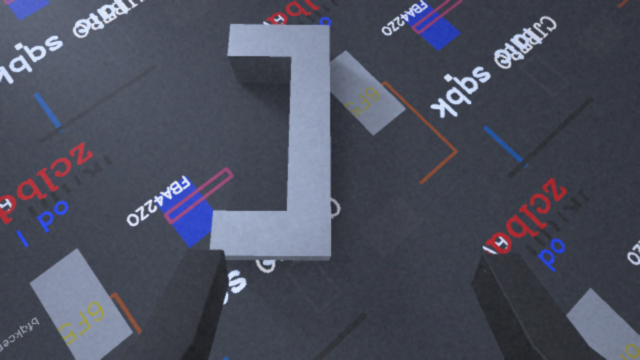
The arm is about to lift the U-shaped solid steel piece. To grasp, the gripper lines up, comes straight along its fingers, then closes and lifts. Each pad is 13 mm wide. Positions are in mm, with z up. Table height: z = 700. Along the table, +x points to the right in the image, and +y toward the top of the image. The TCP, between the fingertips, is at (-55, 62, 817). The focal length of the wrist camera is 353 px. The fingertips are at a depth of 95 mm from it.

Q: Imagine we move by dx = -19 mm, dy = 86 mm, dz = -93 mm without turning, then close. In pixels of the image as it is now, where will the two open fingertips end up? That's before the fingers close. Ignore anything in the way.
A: (242, 126) and (356, 128)

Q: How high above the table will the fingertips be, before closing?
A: 25 mm

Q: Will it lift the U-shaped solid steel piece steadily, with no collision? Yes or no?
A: Yes

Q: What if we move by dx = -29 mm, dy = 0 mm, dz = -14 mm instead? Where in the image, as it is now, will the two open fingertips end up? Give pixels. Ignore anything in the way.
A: (140, 269) and (361, 272)

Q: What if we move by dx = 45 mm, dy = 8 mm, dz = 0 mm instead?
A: (394, 236) and (635, 239)

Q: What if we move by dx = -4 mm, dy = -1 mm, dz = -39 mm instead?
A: (240, 276) and (419, 278)

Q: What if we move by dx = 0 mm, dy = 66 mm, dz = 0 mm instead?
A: (242, 57) and (450, 61)

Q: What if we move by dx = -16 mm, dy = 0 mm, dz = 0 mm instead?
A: (167, 266) and (418, 270)

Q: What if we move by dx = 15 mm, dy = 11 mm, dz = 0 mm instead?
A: (282, 227) and (523, 231)

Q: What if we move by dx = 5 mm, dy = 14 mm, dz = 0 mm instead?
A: (248, 216) and (487, 219)
